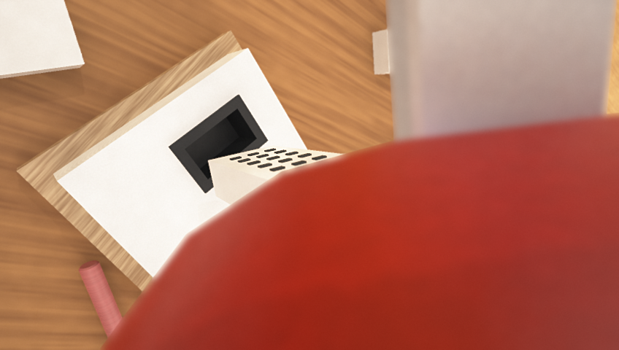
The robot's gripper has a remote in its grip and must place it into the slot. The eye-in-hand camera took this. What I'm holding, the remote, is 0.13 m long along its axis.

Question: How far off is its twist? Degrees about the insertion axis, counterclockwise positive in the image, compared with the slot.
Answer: -25
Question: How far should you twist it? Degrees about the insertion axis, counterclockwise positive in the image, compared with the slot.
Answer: +25
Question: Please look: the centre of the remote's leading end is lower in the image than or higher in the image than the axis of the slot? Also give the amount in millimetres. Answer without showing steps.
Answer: Lower, 12.2 mm
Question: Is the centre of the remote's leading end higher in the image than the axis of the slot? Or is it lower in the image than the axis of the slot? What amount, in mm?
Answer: Lower, 12.2 mm
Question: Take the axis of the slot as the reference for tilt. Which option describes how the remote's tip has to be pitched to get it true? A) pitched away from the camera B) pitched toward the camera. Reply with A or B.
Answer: B
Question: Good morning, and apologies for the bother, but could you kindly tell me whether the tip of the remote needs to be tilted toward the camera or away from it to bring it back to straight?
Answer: Toward
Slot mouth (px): (222, 143)
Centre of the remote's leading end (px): (245, 169)
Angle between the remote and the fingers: 30°
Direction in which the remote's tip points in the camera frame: [-0.48, -0.12, 0.87]
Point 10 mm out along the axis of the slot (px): (230, 144)
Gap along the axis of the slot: 30.6 mm
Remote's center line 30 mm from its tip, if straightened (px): (274, 177)
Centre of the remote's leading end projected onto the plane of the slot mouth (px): (221, 164)
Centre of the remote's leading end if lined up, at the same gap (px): (246, 146)
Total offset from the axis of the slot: 12.3 mm
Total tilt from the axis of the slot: 7°
